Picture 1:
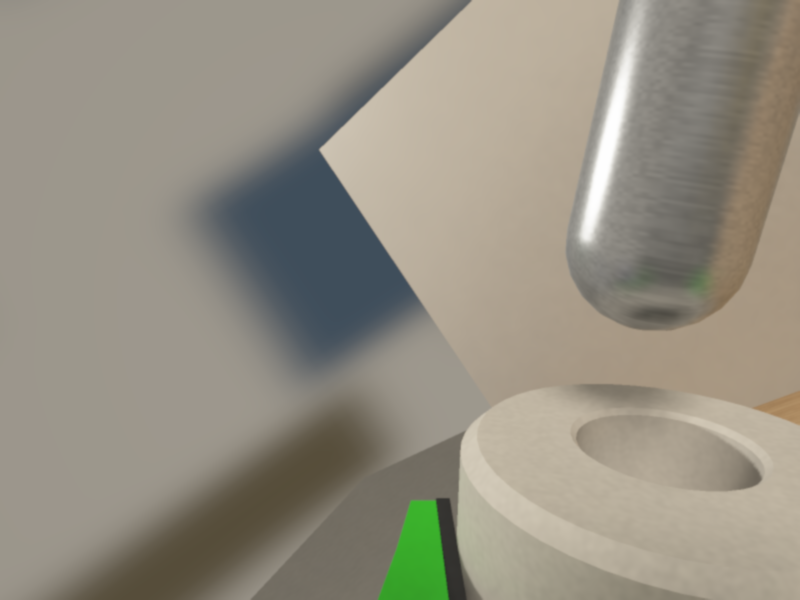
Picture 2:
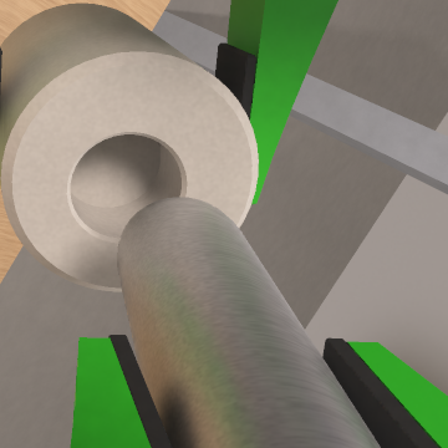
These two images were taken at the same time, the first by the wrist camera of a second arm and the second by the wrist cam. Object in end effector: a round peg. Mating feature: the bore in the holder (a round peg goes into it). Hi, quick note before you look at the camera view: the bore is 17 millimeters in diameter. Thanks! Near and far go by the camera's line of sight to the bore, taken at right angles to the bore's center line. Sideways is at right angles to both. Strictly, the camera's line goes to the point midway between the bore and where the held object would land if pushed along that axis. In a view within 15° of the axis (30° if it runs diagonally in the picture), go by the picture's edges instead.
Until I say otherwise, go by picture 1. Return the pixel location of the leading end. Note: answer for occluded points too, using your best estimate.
(633, 324)

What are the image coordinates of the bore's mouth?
(665, 443)

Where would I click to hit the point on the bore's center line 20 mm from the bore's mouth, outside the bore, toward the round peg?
(690, 241)

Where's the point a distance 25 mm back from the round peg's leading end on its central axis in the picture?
(705, 53)

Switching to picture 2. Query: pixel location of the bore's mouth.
(126, 188)

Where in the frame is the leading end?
(171, 236)

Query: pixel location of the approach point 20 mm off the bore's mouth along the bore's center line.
(165, 251)

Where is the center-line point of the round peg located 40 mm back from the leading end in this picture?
(250, 424)

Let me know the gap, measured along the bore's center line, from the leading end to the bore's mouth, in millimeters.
11.5 mm

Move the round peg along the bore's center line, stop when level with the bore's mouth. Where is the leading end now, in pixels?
(149, 201)

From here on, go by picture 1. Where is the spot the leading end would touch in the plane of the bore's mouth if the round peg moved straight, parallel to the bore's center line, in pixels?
(622, 434)

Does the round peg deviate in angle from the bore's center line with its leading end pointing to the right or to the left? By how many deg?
left, 8°

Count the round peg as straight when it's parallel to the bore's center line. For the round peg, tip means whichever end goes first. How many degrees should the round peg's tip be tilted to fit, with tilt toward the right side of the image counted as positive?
8°

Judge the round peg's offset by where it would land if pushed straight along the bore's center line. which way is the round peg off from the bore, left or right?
left

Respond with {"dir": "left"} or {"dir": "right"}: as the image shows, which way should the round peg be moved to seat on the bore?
{"dir": "right"}

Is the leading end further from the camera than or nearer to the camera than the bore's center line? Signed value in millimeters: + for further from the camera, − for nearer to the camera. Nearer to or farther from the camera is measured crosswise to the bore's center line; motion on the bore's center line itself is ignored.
0.3

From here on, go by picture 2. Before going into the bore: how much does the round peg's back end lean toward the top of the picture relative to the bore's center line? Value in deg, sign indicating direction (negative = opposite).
3

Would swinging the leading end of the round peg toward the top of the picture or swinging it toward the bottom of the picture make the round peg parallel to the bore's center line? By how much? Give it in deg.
up, 3°
